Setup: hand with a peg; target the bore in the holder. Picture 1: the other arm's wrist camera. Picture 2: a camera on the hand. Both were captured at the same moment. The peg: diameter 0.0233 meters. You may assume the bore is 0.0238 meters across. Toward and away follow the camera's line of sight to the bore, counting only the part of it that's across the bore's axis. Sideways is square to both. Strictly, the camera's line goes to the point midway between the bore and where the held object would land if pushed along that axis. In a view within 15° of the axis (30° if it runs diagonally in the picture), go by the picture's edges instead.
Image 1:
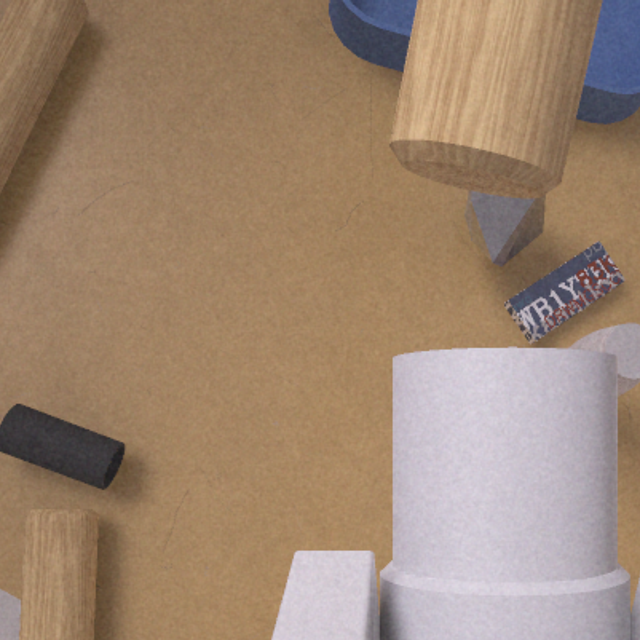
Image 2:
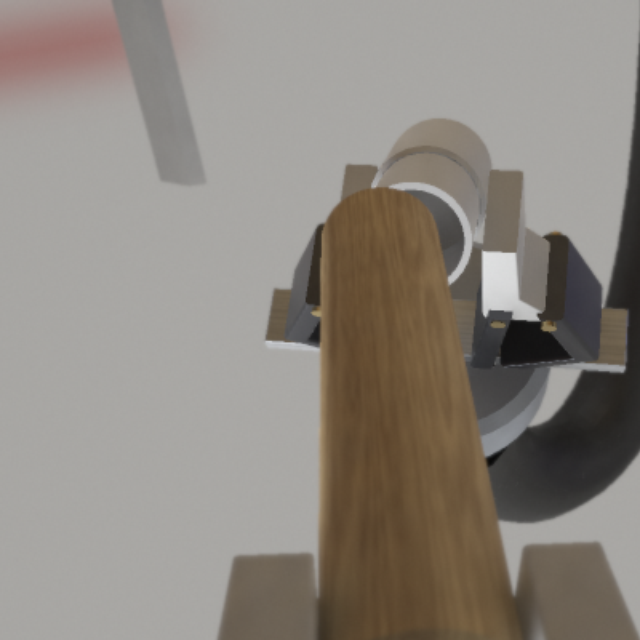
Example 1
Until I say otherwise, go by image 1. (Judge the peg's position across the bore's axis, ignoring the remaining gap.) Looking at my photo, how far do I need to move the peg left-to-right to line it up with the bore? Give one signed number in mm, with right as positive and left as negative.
+4.0 mm
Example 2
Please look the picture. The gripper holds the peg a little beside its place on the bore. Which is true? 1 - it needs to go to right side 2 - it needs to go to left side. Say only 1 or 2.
1
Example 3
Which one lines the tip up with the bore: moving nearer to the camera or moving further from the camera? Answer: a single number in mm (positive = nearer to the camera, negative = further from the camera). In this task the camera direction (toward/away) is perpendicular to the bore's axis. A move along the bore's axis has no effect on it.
9.2
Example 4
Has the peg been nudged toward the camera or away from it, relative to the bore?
Away from it
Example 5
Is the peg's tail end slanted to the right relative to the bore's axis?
yes
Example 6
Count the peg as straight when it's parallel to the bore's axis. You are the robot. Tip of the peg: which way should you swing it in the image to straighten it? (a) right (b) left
a
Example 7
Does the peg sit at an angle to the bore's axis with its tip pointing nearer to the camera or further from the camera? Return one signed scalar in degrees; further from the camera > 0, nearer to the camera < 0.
8
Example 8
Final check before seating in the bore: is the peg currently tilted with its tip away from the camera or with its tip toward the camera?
It is tilted with its tip 8° away from the camera.
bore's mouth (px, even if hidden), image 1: (503, 359)
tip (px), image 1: (472, 180)
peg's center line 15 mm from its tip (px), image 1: (496, 64)
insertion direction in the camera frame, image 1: [0.00, 1.00, -0.01]
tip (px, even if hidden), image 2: (379, 237)
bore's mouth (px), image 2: (413, 241)
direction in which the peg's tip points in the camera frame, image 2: [-0.05, -0.66, 0.75]
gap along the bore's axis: 24.7 mm
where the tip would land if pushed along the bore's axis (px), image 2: (397, 199)
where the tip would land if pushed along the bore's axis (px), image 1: (472, 365)
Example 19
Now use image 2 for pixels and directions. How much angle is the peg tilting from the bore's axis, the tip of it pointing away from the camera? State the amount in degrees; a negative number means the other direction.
-3
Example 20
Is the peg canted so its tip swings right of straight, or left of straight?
Left
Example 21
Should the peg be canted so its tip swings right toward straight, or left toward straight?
Right
